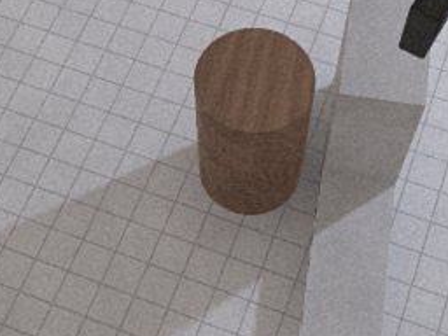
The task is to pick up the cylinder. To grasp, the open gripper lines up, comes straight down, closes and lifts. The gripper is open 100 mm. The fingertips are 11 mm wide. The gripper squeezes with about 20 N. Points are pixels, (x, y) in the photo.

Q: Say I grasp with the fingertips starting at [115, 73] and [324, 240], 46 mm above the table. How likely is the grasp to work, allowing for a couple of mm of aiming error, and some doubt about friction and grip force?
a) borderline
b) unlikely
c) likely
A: b
